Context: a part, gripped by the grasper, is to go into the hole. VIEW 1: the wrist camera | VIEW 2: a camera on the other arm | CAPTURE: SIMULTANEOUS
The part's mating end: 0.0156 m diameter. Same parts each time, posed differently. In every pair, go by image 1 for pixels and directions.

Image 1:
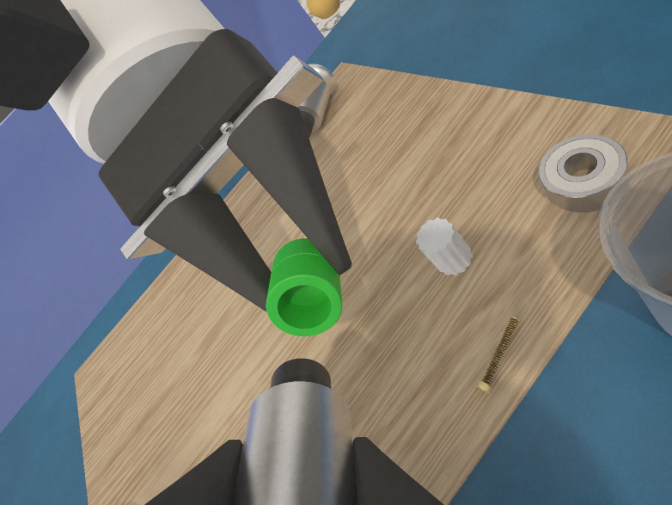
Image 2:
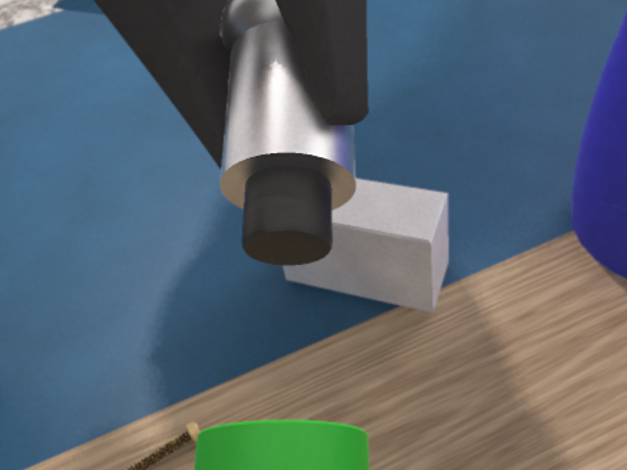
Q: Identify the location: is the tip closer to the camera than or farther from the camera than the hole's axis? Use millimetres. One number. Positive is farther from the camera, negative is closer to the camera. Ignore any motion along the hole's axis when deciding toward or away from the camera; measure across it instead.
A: 0.0

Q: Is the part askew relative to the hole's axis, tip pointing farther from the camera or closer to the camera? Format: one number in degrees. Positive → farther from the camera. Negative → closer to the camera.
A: 0.0

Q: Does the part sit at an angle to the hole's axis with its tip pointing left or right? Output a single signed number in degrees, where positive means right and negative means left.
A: 0.0

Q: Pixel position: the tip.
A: (301, 379)

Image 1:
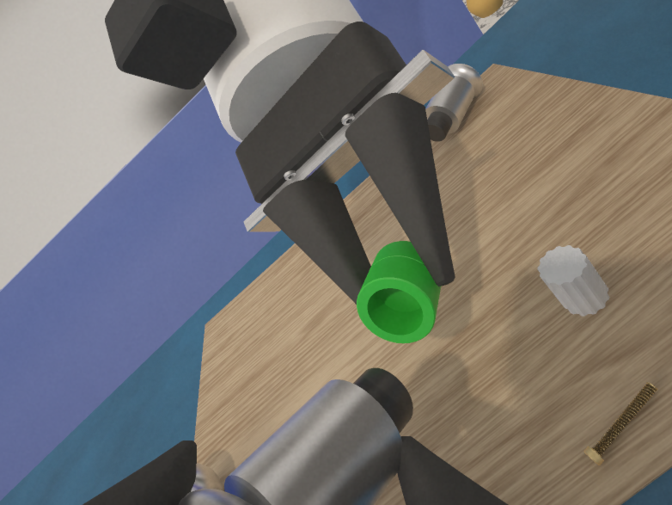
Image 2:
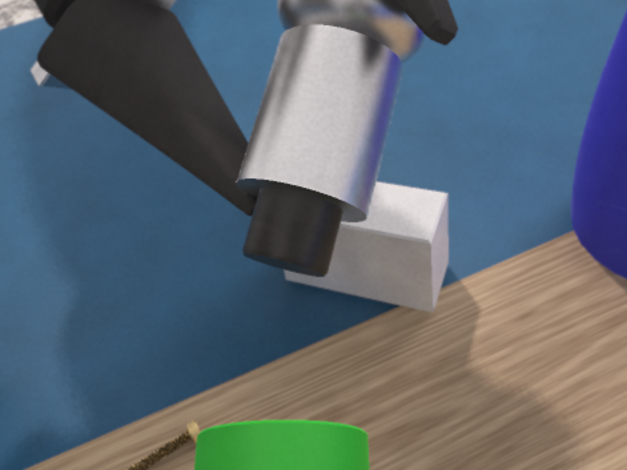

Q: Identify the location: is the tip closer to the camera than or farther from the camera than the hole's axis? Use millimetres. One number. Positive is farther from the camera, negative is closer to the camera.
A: 2.3

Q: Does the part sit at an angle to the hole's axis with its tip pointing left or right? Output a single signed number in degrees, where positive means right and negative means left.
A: 21.3

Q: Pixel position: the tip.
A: (387, 393)

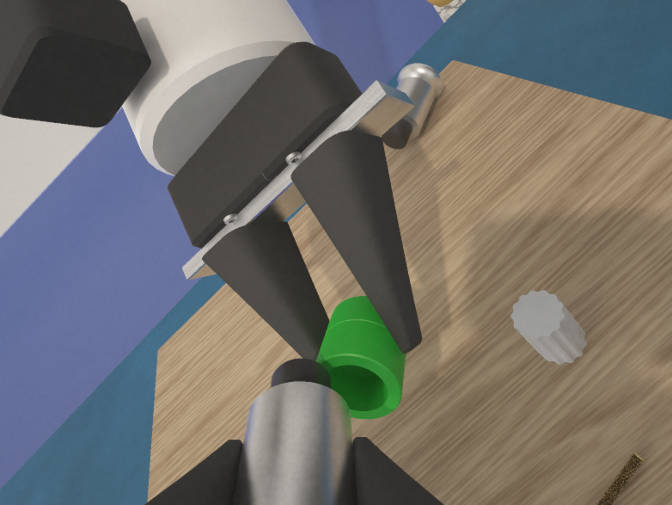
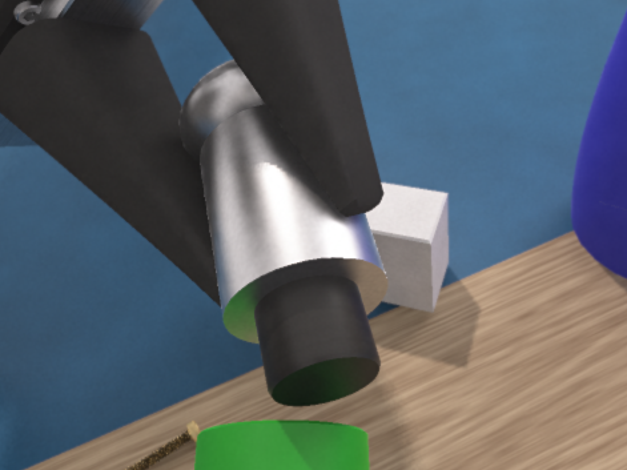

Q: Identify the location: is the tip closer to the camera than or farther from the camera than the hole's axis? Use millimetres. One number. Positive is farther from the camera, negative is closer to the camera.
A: -2.2

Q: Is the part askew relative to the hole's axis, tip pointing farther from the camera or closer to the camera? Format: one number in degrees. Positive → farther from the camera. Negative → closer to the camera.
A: 6.0

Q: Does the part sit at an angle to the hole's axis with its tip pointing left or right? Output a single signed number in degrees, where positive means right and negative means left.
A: -14.1

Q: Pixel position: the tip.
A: (301, 379)

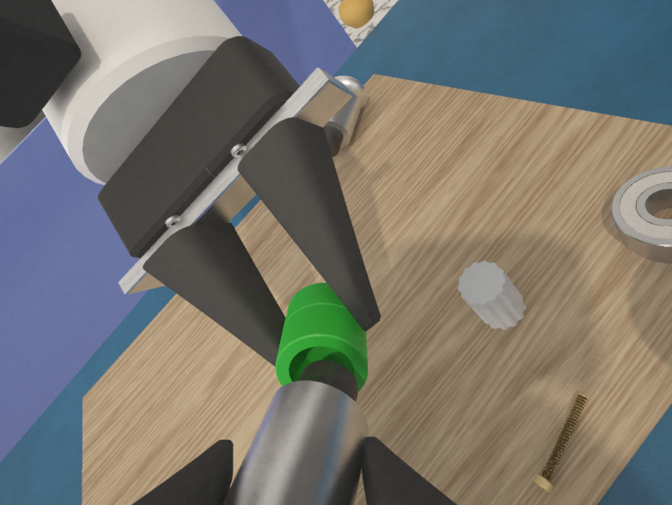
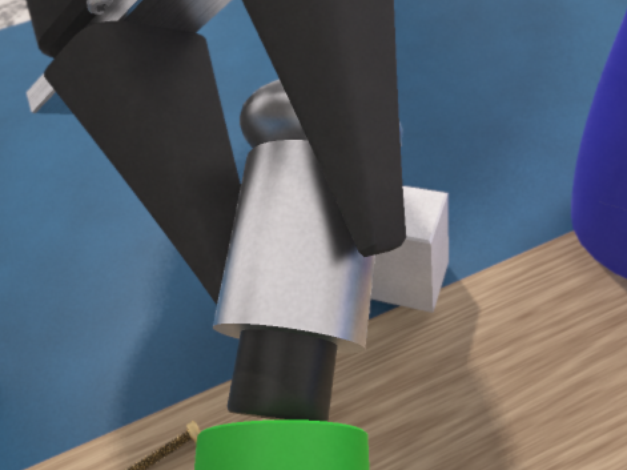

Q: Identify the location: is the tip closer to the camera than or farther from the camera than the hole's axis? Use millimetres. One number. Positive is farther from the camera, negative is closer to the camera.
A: 0.7

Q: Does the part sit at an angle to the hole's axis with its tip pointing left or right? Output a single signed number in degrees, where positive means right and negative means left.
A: 11.6

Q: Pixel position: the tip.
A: (330, 382)

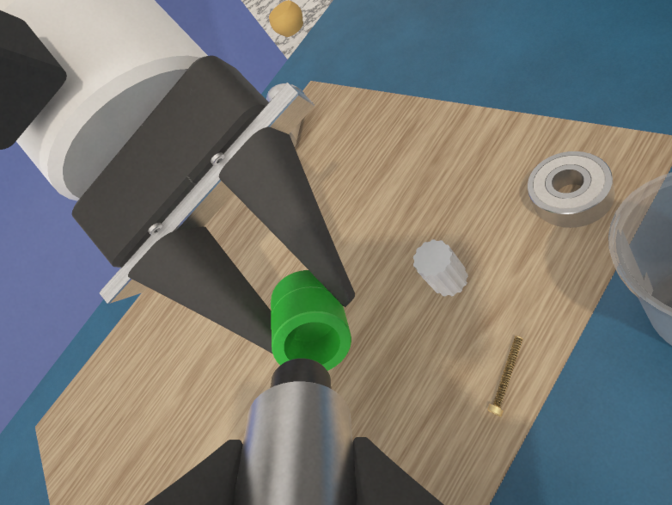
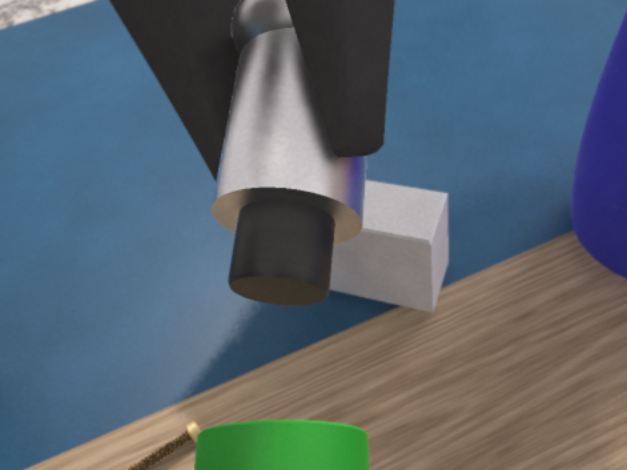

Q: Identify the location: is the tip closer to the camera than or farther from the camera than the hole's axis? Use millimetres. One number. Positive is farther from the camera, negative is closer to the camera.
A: -6.3

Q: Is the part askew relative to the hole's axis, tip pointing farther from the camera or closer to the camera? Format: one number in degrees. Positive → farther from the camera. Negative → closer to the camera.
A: -1.1

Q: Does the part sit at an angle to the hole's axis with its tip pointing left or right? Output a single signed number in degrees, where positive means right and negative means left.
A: 6.5

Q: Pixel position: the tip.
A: (301, 379)
